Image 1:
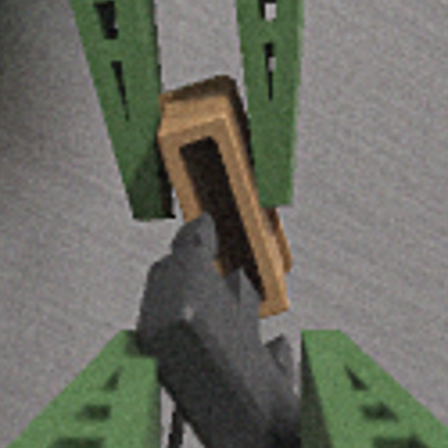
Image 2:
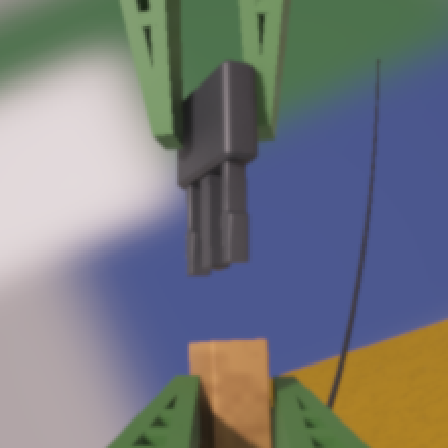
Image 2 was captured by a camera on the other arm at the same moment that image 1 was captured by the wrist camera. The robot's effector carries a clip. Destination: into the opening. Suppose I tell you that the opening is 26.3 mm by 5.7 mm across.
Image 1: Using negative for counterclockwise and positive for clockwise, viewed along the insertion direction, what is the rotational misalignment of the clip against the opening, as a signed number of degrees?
-13°
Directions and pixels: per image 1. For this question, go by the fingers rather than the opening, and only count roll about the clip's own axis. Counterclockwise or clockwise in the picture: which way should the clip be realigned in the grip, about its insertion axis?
clockwise
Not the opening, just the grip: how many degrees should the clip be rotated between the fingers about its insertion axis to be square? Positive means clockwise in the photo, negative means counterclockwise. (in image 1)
31°
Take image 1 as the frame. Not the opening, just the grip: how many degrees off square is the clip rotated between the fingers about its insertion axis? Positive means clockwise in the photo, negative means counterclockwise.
-31°
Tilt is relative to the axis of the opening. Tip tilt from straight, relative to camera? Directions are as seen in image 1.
2° toward the camera.
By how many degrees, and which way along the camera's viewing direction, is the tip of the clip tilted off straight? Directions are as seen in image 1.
2° toward the camera
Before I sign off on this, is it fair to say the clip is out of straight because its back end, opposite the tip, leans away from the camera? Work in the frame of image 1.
Yes
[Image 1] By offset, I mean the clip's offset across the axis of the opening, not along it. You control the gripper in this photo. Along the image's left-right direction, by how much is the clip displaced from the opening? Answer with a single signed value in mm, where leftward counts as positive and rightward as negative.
-1.7 mm
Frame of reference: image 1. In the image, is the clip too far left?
No
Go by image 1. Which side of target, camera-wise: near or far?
Far.
